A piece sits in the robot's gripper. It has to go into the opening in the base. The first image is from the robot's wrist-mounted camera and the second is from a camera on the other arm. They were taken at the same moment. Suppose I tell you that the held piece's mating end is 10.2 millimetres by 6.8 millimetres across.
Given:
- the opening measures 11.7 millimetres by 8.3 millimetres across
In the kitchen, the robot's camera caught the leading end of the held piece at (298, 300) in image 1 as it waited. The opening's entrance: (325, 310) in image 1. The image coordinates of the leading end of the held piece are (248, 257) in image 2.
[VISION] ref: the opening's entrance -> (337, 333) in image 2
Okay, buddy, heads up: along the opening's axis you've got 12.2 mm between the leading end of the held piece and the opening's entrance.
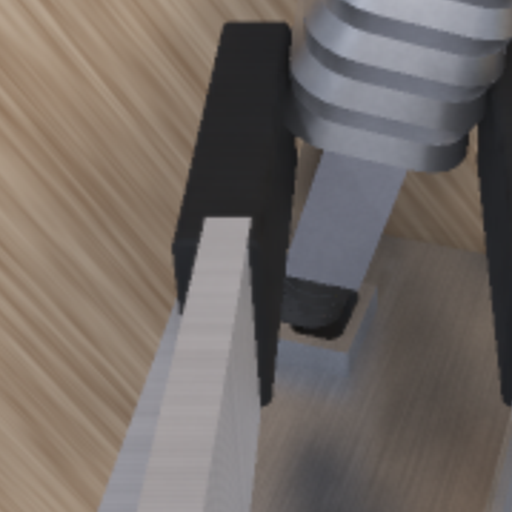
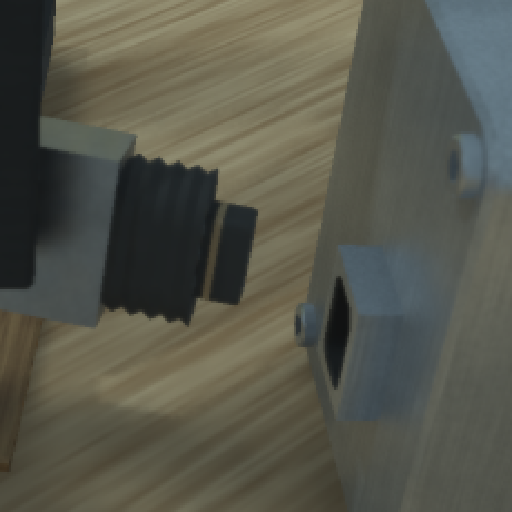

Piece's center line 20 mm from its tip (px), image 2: (77, 223)
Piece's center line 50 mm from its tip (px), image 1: (391, 46)
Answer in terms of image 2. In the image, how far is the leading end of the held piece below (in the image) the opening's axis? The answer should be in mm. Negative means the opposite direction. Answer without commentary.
-8.8
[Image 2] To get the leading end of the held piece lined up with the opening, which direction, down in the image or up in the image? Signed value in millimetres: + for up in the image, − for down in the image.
-8.8
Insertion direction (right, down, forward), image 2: [0.99, 0.00, 0.16]
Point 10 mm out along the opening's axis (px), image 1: (323, 264)
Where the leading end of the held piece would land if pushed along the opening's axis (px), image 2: (352, 258)
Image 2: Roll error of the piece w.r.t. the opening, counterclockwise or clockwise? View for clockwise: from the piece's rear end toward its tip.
Counterclockwise
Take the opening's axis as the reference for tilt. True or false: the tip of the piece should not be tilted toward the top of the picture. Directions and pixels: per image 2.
False
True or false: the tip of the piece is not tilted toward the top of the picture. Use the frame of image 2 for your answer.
True
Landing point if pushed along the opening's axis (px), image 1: (301, 358)
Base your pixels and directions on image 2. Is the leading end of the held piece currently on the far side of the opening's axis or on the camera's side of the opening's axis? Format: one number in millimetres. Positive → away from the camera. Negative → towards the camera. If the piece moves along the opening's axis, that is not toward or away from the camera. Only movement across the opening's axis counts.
-7.2
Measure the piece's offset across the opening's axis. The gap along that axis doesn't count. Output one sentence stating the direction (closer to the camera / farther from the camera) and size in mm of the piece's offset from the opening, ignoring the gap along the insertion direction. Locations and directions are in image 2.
The piece is 7.2 mm closer to the camera.
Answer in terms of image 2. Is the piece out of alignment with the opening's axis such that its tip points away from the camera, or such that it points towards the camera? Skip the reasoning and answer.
Towards
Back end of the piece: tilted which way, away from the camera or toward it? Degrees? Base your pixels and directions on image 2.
Away from the camera, 13°
